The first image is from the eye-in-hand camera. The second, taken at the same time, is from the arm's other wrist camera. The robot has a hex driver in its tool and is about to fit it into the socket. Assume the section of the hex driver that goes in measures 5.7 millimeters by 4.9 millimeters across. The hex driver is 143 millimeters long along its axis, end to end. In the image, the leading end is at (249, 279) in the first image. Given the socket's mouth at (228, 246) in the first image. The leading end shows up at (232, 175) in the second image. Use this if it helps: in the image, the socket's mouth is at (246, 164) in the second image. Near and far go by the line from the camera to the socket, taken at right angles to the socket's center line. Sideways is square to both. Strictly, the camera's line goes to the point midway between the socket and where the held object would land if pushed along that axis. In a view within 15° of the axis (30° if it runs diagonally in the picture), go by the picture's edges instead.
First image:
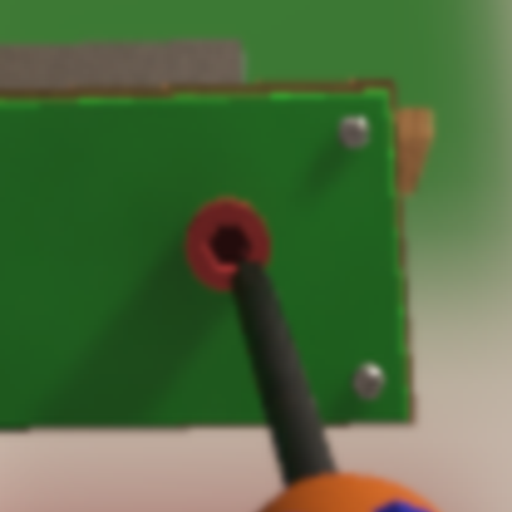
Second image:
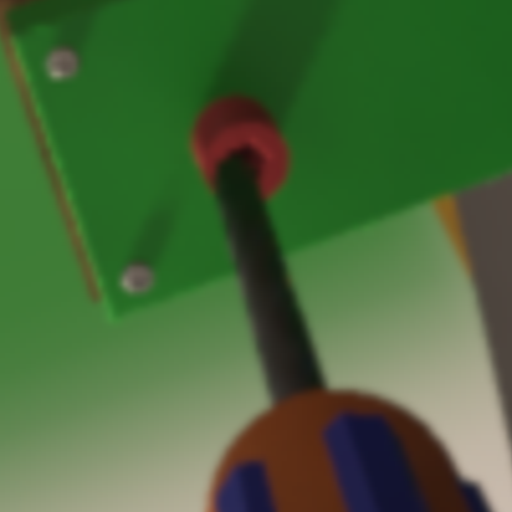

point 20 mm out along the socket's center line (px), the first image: (230, 260)
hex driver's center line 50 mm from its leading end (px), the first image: (296, 431)
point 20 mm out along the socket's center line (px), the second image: (284, 246)
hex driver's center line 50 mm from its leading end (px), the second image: (282, 338)
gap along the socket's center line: 7.2 mm
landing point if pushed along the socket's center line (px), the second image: (220, 147)
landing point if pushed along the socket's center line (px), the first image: (248, 273)

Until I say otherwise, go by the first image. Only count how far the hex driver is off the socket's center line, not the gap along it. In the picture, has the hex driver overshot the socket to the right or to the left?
It has overshot to the right.

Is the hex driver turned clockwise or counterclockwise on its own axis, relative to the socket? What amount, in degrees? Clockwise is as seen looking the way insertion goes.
Hard to tell from this view: somewhere between 14° clockwise and 14° counterclockwise. A closer look or another angle would help.

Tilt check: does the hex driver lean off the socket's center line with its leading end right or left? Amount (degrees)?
left, 4°

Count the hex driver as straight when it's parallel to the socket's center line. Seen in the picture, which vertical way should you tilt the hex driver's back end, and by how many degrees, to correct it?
Up, 12°

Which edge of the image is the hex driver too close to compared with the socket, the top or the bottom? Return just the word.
bottom
